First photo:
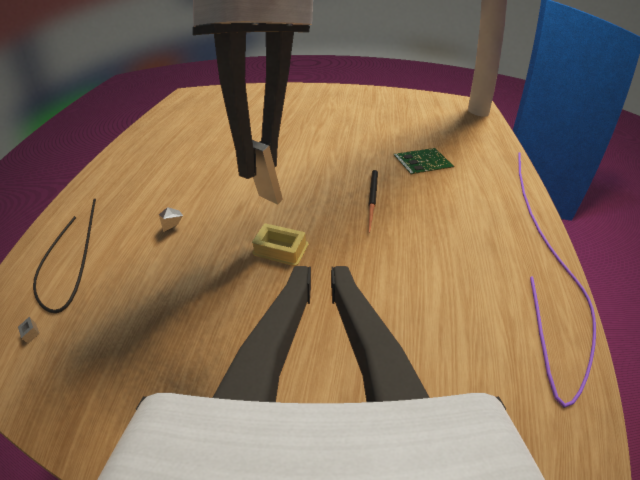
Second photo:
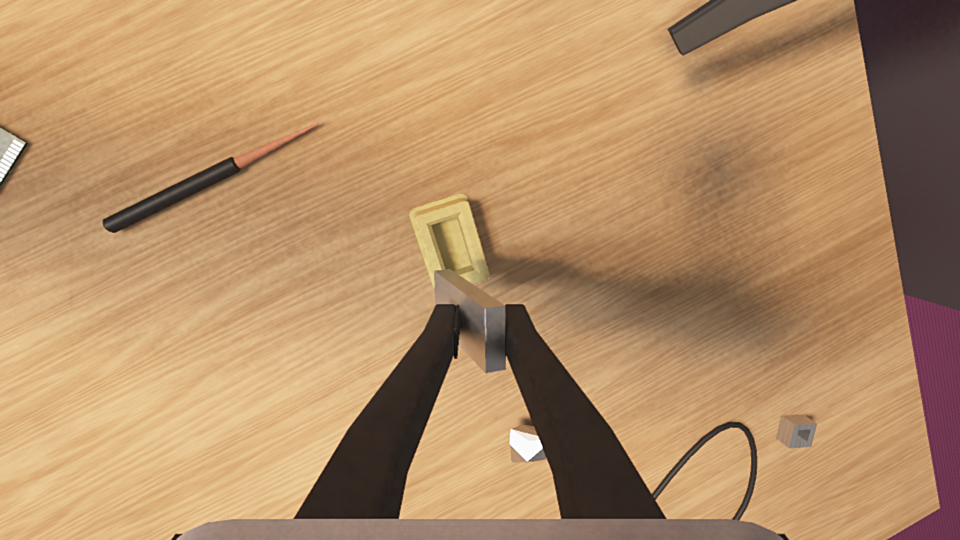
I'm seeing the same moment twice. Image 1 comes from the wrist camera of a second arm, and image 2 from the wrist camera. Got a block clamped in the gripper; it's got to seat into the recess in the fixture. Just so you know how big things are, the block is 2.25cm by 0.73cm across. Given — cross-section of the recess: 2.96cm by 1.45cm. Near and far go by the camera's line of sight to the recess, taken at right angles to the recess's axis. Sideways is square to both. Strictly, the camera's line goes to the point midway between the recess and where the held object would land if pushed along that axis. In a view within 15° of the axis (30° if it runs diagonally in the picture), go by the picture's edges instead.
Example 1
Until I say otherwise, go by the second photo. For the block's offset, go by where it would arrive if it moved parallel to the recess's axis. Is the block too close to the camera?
No.
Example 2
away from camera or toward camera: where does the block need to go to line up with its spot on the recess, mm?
toward camera, 7.2 mm
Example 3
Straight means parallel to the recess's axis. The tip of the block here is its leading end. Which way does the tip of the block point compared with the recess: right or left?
Left
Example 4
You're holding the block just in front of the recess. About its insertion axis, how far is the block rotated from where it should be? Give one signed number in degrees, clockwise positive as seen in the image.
+16°
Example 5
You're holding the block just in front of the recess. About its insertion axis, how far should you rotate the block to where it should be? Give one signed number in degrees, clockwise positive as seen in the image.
-16°
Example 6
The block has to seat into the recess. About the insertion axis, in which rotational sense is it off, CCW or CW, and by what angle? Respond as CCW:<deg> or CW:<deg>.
CW:16
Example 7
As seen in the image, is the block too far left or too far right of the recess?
Too far left
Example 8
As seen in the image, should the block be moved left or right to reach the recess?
Right
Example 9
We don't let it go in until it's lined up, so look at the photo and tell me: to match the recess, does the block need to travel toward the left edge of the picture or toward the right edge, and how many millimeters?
Toward the right edge, 14.6 mm
